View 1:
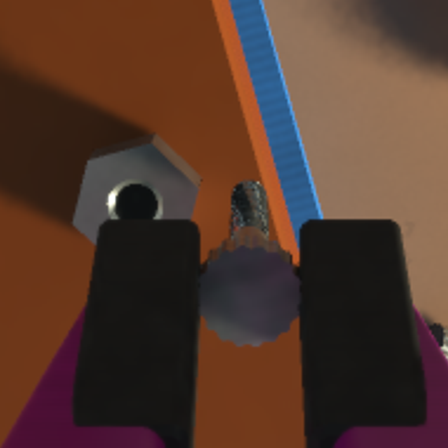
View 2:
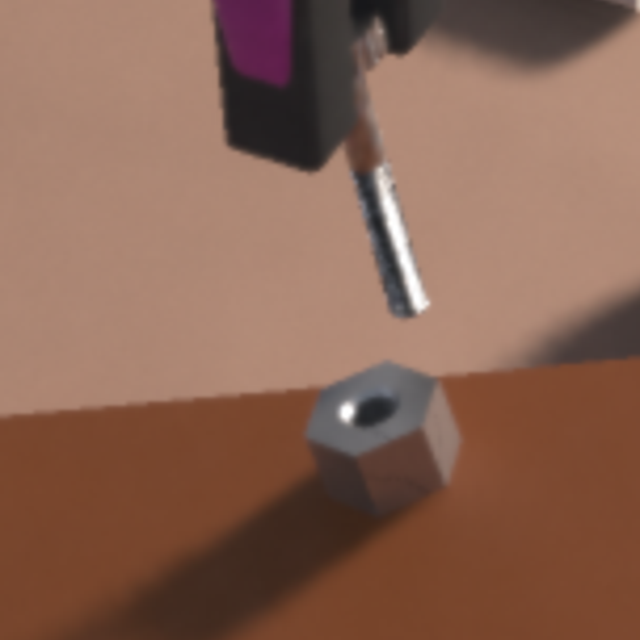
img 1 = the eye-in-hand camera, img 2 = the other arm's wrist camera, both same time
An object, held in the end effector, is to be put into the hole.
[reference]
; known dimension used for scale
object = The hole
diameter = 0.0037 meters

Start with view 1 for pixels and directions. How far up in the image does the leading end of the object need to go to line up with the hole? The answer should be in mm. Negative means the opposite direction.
-1.1

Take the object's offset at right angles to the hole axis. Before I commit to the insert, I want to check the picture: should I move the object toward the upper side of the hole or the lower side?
Move it toward the lower side in the picture.

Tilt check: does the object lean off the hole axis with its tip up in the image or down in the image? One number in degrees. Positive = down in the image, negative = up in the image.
-5

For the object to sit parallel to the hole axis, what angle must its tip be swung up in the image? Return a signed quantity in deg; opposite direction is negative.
-5
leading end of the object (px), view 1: (249, 196)
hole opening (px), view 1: (135, 206)
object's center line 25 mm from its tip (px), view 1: (249, 287)
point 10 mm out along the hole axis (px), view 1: (127, 227)
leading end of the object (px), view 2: (408, 307)
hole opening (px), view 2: (371, 407)
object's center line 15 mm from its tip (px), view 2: (366, 154)
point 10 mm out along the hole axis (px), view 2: (331, 305)
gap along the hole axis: 1.8 mm
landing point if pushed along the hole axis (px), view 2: (415, 325)
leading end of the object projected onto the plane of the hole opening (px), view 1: (249, 193)

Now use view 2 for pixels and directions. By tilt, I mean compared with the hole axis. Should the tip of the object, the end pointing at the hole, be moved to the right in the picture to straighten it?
Yes
